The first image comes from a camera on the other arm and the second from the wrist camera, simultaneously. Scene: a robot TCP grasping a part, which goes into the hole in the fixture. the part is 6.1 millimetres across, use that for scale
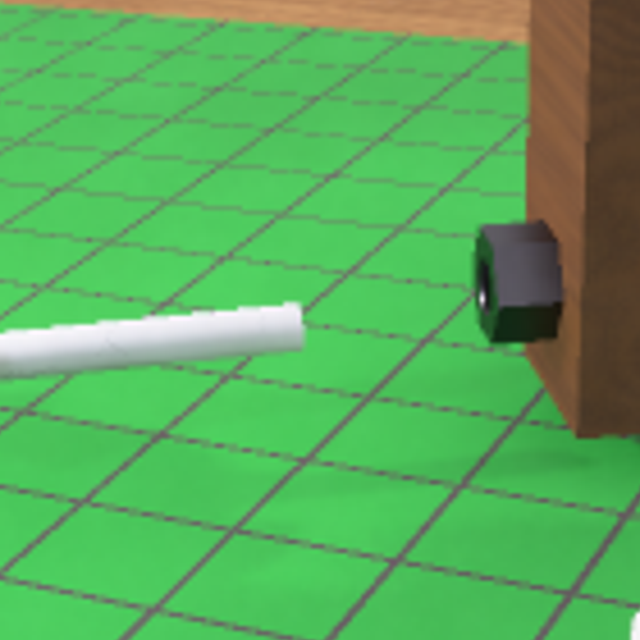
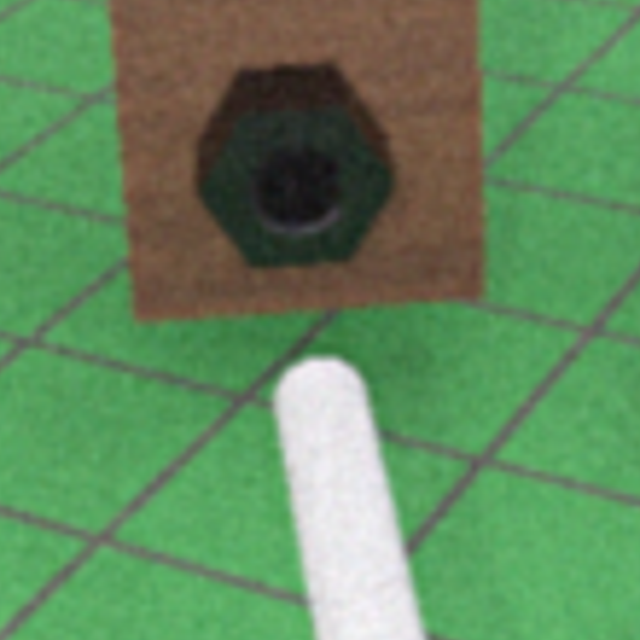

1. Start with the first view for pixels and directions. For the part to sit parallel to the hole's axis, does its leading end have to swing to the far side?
no
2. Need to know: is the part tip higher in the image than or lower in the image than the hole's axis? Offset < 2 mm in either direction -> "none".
lower
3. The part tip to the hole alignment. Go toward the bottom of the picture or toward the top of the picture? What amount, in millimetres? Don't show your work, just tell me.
up, 3.4 mm
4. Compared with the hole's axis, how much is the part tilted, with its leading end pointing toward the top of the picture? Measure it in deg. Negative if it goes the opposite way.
1
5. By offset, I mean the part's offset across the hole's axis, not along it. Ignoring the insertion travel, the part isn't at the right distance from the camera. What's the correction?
Bring it closer to the camera.
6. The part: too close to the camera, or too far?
Too far
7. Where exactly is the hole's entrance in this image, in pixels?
(484, 285)
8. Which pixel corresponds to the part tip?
(299, 327)
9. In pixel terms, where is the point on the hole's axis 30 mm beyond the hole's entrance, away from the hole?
(251, 305)
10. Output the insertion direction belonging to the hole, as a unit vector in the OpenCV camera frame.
[1.00, -0.09, 0.04]
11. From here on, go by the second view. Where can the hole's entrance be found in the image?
(297, 190)
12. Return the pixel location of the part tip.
(320, 399)
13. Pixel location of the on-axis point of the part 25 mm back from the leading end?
(366, 621)
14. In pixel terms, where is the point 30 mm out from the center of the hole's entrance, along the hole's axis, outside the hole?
(322, 400)
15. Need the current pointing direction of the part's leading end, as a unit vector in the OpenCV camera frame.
[-0.12, -0.34, 0.93]
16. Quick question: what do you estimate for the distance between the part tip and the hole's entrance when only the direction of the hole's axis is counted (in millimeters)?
24.1 mm
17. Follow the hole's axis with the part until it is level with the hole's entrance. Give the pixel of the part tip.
(299, 232)
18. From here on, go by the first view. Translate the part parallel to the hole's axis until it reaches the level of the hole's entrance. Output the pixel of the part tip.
(484, 312)
